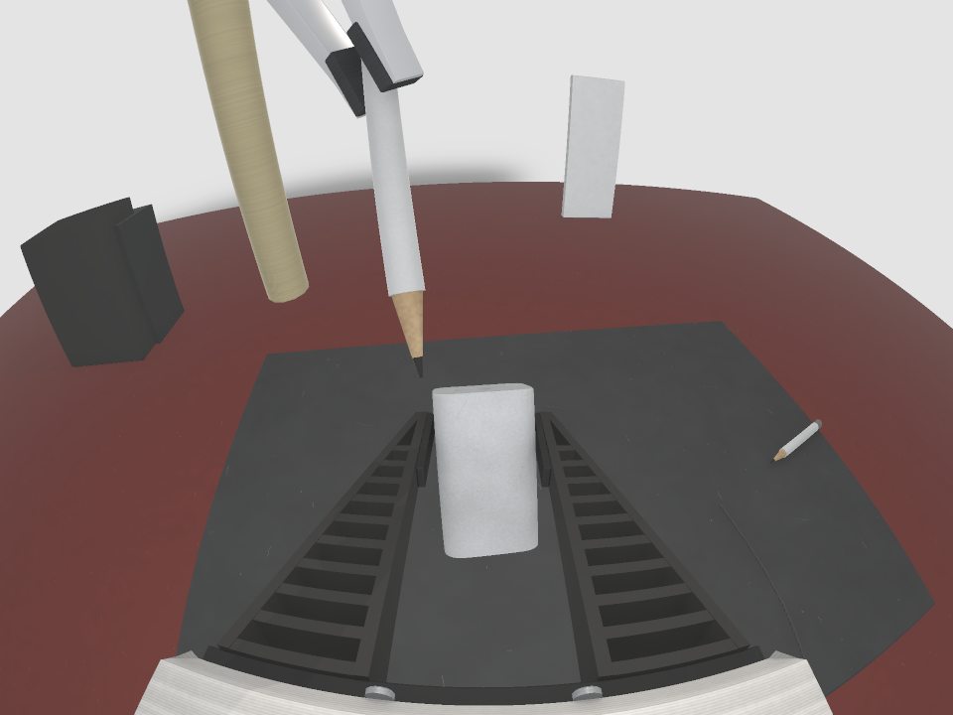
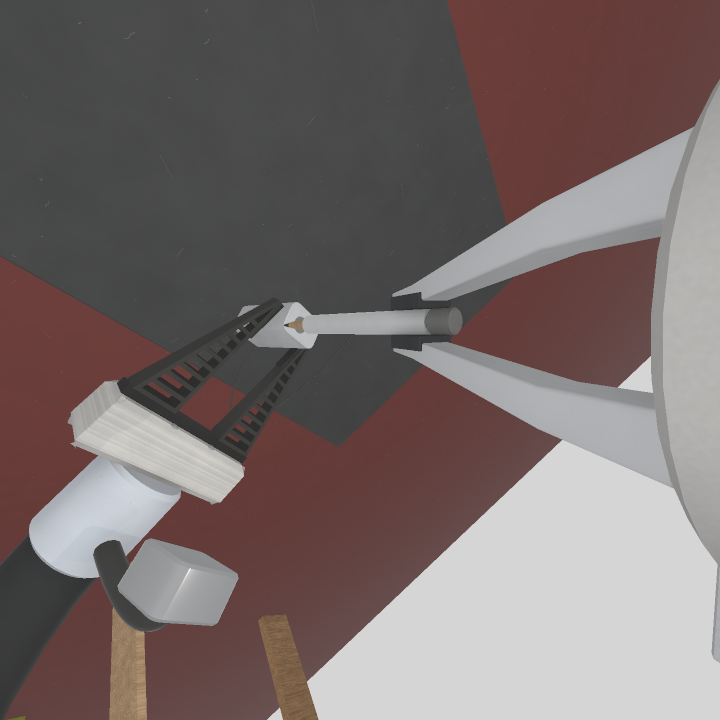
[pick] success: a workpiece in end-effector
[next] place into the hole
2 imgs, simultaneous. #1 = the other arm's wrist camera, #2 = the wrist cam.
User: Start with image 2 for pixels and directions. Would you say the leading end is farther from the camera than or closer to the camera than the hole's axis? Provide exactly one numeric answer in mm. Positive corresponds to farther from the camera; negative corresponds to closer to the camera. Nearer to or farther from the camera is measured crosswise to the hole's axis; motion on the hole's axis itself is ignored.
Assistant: -21
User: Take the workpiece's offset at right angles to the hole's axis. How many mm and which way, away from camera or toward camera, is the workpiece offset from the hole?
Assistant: 21 mm toward the camera.
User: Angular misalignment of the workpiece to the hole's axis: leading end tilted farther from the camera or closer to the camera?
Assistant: farther
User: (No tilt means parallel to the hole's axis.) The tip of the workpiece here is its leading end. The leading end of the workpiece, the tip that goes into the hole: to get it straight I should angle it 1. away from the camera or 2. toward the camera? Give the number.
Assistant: 2
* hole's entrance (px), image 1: [472, 389]
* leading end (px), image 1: [421, 377]
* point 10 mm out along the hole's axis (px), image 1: [471, 361]
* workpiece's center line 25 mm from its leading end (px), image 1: [408, 301]
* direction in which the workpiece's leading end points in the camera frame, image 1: [0.15, 0.98, 0.10]
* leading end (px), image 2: [284, 325]
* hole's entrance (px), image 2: [300, 324]
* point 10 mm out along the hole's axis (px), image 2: [310, 324]
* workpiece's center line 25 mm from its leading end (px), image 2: [307, 324]
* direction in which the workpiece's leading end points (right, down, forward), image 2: [-0.73, -0.04, 0.69]
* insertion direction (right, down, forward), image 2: [-0.81, -0.03, 0.58]
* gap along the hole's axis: 6 mm
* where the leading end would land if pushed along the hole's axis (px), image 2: [278, 325]
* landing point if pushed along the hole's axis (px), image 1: [422, 396]
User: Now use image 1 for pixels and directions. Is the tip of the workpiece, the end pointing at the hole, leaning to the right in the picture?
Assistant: Yes
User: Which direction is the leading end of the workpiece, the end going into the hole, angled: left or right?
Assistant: right
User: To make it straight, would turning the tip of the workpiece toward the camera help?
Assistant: Yes
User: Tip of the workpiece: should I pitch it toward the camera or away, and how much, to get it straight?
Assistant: Toward, 5°
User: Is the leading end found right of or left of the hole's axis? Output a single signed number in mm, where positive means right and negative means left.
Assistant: -17
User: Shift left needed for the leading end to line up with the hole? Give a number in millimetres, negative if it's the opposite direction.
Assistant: -17
